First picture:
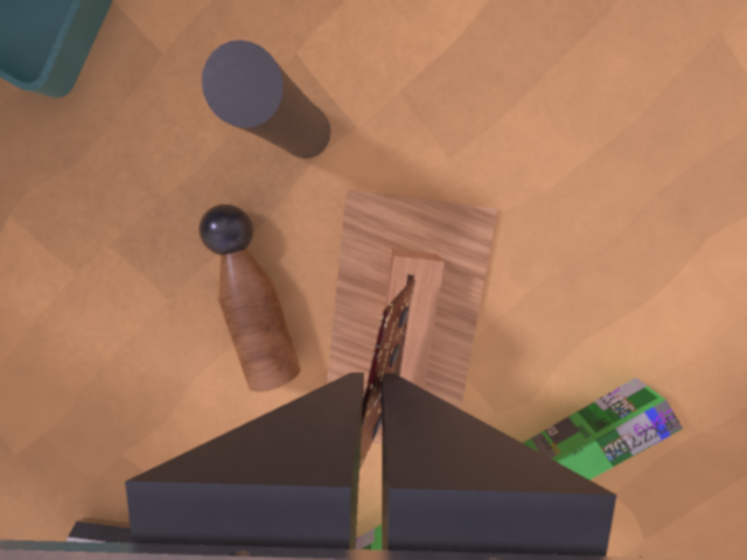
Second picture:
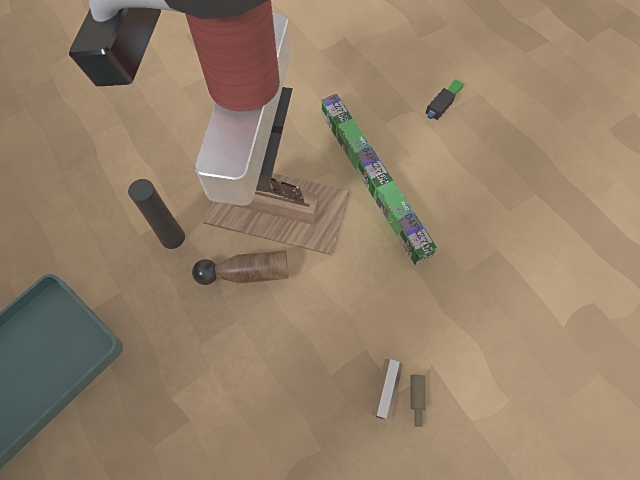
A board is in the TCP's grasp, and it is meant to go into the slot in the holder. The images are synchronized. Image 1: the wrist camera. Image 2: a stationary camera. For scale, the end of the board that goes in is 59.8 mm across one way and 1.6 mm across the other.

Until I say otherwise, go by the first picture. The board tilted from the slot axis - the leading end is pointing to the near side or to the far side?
far side
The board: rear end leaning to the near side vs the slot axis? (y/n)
yes
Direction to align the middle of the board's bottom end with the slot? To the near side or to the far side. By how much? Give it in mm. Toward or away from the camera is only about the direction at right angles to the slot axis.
far side, 2.6 mm
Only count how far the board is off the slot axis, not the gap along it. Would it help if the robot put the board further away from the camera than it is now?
Yes
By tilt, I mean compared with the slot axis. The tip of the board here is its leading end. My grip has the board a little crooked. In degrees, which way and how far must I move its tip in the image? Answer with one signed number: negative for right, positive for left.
14°
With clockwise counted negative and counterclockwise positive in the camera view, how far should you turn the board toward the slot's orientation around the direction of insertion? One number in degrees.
+5°
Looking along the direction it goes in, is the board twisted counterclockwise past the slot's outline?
No.
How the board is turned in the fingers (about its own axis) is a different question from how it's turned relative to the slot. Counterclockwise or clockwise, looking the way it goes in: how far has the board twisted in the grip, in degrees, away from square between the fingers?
clockwise, 11 degrees
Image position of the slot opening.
(400, 347)
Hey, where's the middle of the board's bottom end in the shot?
(395, 354)
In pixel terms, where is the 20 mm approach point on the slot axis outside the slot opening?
(403, 368)
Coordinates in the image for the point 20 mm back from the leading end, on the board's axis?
(383, 376)
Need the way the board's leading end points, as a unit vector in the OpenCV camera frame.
[0.26, -0.19, 0.95]
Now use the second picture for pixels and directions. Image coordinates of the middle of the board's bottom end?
(270, 191)
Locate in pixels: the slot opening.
(275, 197)
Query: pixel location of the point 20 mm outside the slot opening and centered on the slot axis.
(273, 185)
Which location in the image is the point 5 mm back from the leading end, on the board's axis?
(269, 190)
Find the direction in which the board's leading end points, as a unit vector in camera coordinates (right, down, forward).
[0.07, 0.17, 0.98]
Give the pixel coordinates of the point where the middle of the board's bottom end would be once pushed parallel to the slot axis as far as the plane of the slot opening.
(272, 199)
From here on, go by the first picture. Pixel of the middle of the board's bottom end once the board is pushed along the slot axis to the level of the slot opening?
(394, 342)
